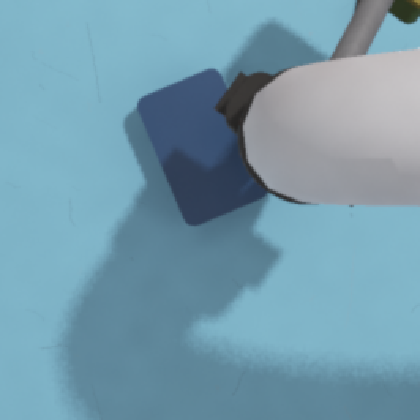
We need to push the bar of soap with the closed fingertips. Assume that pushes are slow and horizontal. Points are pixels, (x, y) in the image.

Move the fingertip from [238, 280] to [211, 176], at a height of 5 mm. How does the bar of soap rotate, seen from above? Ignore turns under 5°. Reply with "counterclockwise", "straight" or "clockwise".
straight
